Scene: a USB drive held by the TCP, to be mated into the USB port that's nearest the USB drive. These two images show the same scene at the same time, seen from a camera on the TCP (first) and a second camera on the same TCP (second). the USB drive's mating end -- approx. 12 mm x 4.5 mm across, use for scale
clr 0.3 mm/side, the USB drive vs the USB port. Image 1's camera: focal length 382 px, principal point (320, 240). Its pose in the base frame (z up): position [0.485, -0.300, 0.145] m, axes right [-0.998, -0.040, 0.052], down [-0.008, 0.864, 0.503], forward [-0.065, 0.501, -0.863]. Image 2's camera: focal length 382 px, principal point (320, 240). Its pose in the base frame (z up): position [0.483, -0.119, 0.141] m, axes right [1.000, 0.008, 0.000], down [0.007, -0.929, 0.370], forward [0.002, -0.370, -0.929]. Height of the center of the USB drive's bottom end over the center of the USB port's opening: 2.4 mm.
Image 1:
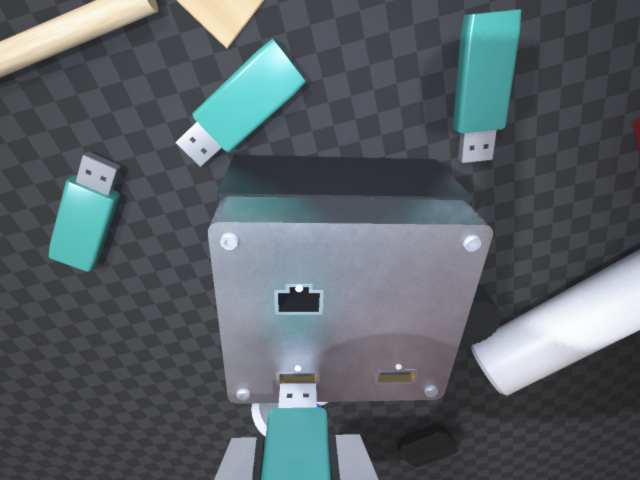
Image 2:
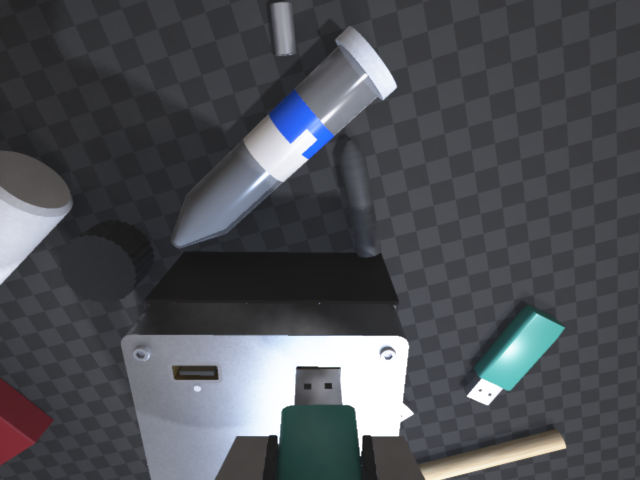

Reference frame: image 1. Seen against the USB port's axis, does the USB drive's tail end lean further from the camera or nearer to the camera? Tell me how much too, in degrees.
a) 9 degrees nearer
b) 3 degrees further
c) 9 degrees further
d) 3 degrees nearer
a
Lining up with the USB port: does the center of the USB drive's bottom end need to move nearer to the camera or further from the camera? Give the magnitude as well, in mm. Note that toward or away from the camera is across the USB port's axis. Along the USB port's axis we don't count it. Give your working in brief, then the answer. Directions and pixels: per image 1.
Image 1: tip at (298, 388), USB port at (297, 378)
Image 2: tip at (317, 374), USB port at (318, 373)
Let g be the gap along the axis, d the offset away from image 1's camera, and s the offset to the right in image 1
s ≈ 0.1 mm
In image 1 it looks 3.1 mm out along the axis: 0.77 g + 0.64 d = 3.1
In image 2 it looks 0.2 mm out along the axis: 0.66 g - 0.76 d + 0.01 s = 0.2
Solving: g = 2.5 mm, d = 1.9 mm
So: nearer, 1.9 mm
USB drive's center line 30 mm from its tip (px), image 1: (296, 470)
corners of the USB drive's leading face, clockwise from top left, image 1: (280, 383), (316, 382), (315, 393), (280, 393)
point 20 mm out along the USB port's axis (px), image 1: (297, 433)
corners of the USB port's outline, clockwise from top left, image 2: (295, 365), (341, 366), (340, 380), (295, 380)
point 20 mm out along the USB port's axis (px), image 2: (317, 433)
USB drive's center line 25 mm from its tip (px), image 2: (319, 468)
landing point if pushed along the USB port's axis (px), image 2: (317, 368)
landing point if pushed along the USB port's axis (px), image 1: (298, 382)
